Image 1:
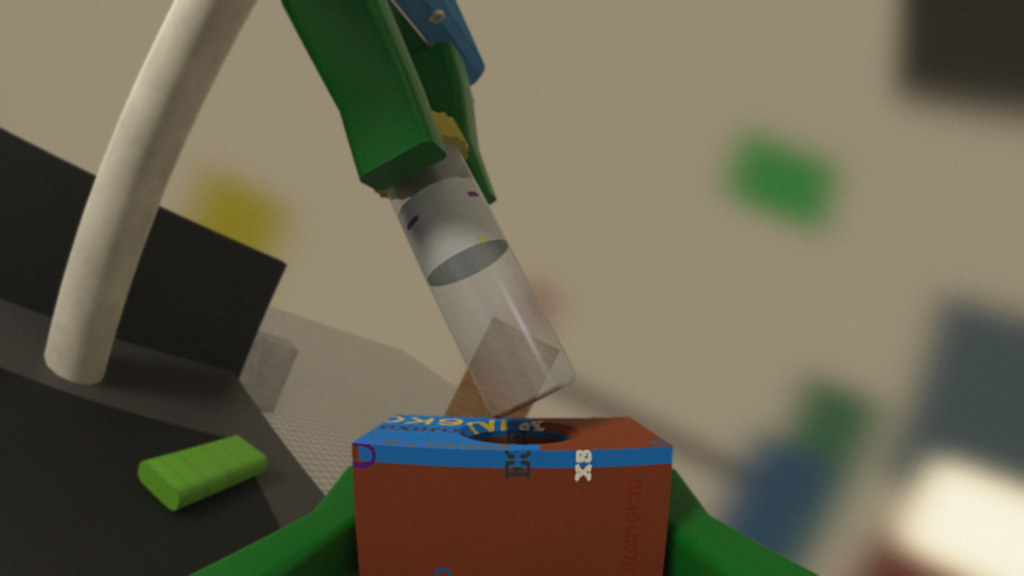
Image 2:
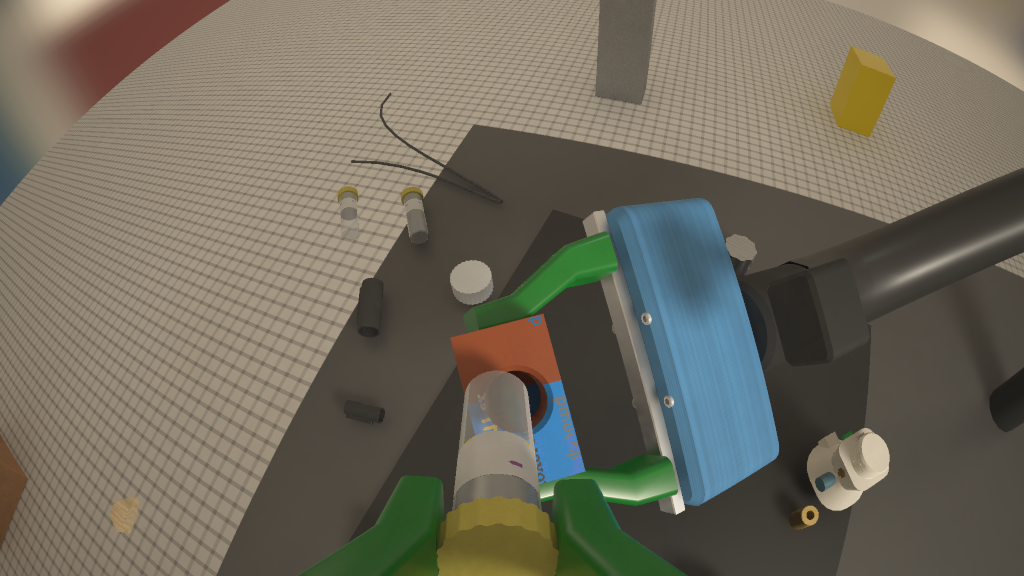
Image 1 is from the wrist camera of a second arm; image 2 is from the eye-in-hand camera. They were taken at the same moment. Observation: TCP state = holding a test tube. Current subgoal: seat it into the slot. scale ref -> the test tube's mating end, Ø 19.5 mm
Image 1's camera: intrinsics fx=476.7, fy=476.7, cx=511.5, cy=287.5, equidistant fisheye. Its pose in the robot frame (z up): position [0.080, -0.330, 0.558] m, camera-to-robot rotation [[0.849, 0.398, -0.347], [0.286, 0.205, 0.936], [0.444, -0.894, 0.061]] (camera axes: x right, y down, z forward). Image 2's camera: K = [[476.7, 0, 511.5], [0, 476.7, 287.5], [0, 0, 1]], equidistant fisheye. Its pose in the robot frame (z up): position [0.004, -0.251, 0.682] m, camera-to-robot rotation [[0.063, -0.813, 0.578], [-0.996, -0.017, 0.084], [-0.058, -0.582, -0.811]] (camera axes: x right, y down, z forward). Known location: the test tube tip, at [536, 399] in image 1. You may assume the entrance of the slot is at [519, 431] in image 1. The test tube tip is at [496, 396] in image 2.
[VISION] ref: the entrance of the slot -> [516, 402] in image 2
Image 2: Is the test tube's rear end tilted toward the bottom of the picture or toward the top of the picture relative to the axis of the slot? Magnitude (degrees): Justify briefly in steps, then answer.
Tip at [496, 396]
50 mm back along its center line: [497, 511]
If it were straight, that would be at [494, 408]
The difference has a component of 107.9 px toward the bottom of the picture
At about 4.57 px/mm, that's 107.9 / 4.57 = 23.6 mm
Its rear end leans asin(23.6 / 50) = 28° that way, so its tip points toward the top of the picture
=> down, 28°
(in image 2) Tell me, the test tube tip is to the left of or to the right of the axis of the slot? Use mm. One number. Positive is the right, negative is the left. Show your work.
Tip at [496, 396], slot at [516, 402]
Gap along the axis ≈ 5.5 mm
Pushed straight in, it lands at [496, 396]
Its miss has a component of 19.9 px to the left
Scale that way ≈ 3.13 px/mm
Offset = 19.9 / 3.13 = 6.4 mm
=> -6.4
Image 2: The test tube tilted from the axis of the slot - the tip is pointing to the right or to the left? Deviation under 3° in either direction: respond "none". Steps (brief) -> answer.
Tip at [496, 396]
50 mm back along its center line: [497, 511]
If it were straight, that would be at [494, 408]
The difference has a component of 2.2 px to the right
At about 4.76 px/mm, that's 2.2 / 4.76 = 0.5 mm
Its rear end leans asin(0.5 / 50) = 1° that way, so its tip points to the left
=> none
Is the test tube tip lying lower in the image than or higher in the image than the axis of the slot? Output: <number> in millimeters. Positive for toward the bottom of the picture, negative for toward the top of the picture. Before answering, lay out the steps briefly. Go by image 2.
Tip at [496, 396], slot at [516, 402]
Gap along the axis ≈ 5.5 mm
Pushed straight in, it lands at [496, 396]
Its miss has a component of 6.1 px toward the top of the picture
Scale that way ≈ 3.1 px/mm
Offset = 6.1 / 3.1 = 2.0 mm
=> -2.0
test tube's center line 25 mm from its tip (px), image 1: [482, 293]
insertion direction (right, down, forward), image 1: [-0.01, 0.99, -0.10]
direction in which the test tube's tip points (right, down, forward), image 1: [0.45, 0.87, -0.20]
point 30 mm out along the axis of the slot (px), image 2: [520, 409]
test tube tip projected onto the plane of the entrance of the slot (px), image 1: [536, 426]
